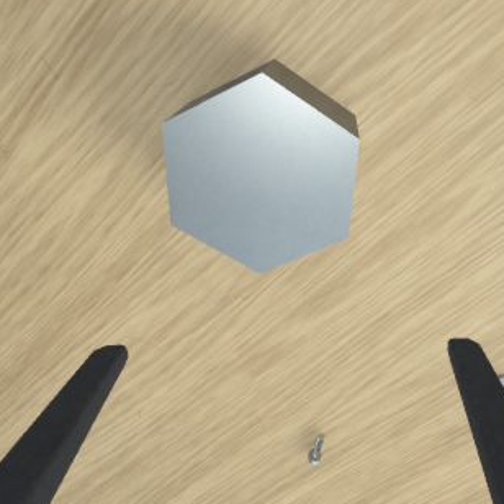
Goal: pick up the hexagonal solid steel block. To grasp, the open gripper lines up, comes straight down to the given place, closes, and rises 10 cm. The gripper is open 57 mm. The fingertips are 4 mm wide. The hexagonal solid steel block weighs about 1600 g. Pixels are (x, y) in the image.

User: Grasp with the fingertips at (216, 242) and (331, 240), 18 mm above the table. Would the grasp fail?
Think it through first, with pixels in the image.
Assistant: Way in: clear.
The fingers overlap it by 21 mm from their tips.
They meet a corner or a slope.
That's too steep for friction to hold.
Answer: Yes.
